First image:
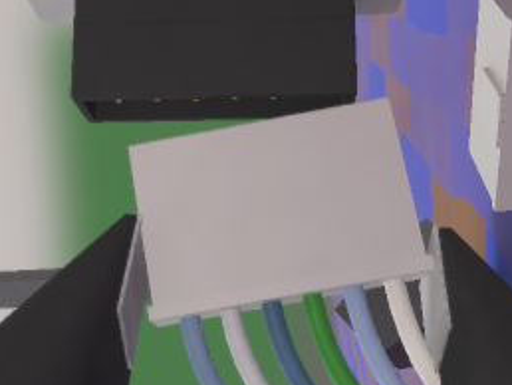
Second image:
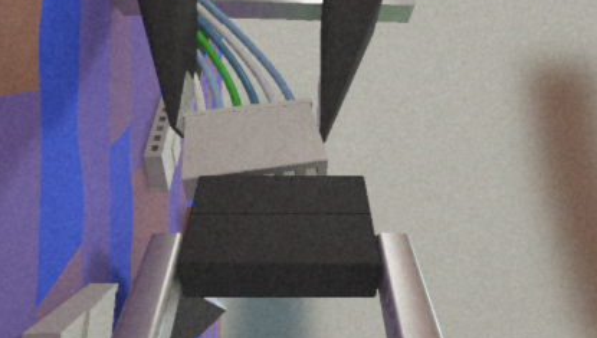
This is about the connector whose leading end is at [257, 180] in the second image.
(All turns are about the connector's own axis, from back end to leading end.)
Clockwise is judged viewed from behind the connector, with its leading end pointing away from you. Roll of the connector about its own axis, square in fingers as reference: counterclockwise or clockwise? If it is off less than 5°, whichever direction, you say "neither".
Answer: neither
